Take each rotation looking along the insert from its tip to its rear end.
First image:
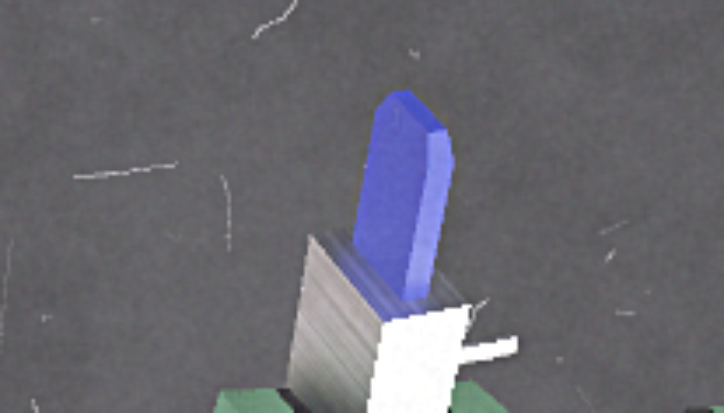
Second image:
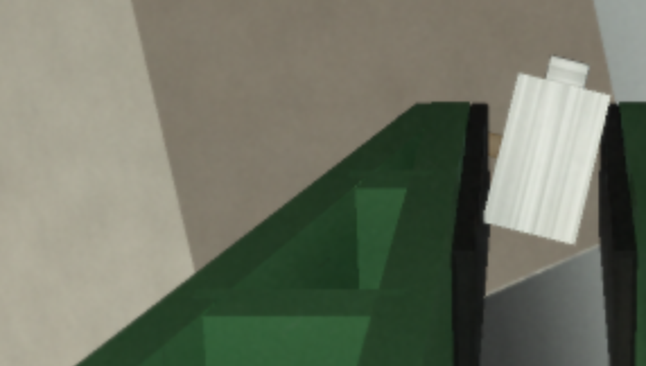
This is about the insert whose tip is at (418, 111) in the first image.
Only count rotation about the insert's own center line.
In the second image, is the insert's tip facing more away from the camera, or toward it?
Away

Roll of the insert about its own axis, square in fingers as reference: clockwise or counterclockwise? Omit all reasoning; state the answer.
Counterclockwise
